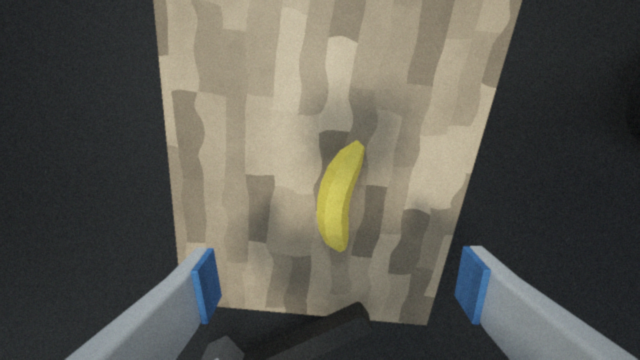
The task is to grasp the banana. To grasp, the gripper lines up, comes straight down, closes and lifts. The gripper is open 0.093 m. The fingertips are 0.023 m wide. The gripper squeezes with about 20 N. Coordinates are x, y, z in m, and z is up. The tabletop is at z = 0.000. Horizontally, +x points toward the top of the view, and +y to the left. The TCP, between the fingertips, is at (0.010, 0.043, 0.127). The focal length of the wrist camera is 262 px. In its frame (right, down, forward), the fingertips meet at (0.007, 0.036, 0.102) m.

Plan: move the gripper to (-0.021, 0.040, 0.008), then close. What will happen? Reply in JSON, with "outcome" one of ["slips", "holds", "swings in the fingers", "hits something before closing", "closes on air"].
{"outcome": "holds"}

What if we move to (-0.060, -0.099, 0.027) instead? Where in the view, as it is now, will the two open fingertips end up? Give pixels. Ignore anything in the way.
(444, 266) and (559, 266)

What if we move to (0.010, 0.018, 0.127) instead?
(281, 273) and (523, 272)
